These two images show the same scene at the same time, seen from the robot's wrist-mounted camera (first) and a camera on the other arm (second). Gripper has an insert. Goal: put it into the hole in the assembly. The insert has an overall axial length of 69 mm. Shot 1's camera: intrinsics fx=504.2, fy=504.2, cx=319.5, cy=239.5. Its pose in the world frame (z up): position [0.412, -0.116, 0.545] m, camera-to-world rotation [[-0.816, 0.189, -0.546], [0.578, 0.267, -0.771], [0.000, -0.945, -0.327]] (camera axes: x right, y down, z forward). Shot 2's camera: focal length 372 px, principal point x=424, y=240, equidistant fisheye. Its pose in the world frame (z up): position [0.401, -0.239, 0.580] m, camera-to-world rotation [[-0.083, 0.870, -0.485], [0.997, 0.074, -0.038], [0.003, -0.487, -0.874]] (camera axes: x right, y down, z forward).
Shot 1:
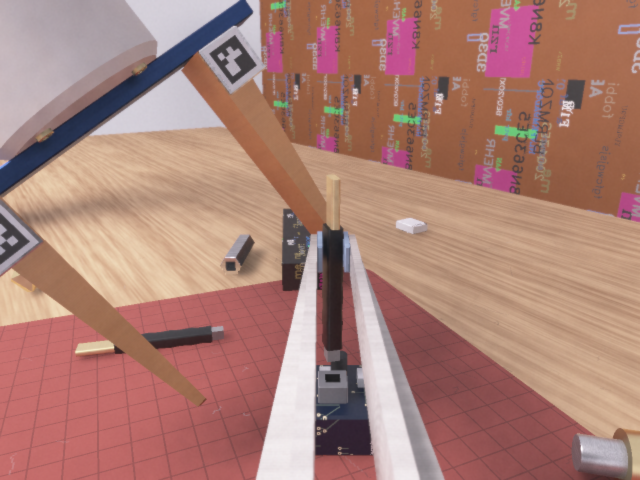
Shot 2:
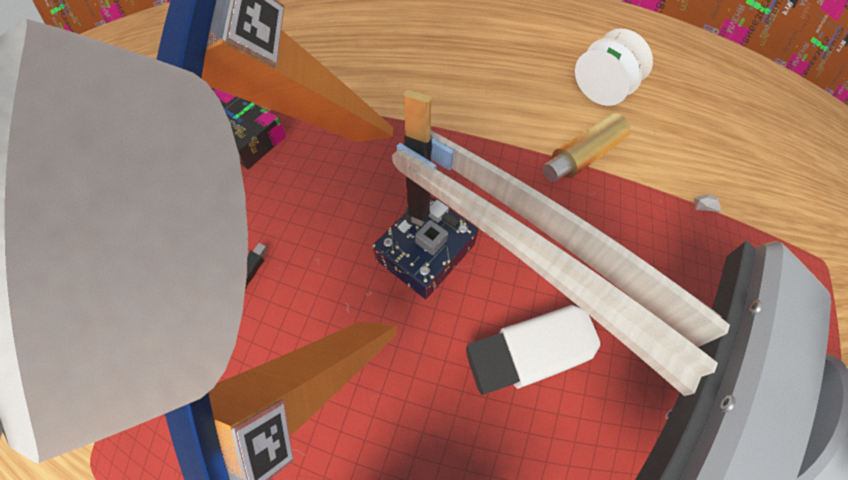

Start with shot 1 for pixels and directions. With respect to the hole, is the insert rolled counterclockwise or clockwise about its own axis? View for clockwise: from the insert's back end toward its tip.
Counterclockwise
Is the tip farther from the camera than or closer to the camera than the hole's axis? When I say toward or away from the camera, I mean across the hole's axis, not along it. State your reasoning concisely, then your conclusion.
Shot 1: tip at x=331, y=358, hole at x=332, y=378
Shot 2: tip at x=419, y=220, hole at x=431, y=233
Let g be the gap along the axis, d the offset away from shot 1's camera, and s the offset to the right in shot 1
s ≈ -0.4 mm
In shot 1 it looks 7.2 mm out along the axis: 0.83 g + 0.57 d = 7.2
In shot 2 it looks -5.8 mm across the axis (right is positive): -0.78 d + 0.63 s = -5.8
Solving: g = 3.8 mm, d = 7.1 mm
=> Farther
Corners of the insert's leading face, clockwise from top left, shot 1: x=324, y=355, x=336, y=353, x=339, y=360, x=327, y=362
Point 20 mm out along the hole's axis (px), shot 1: x=333, y=329
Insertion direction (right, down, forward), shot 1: [0.00, 0.94, 0.33]
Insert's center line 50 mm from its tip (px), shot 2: x=417, y=140
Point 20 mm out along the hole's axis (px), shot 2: x=432, y=208
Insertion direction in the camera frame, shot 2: [0.00, 0.49, 0.87]
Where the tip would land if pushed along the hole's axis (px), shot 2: x=419, y=224
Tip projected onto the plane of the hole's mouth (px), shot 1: x=331, y=367
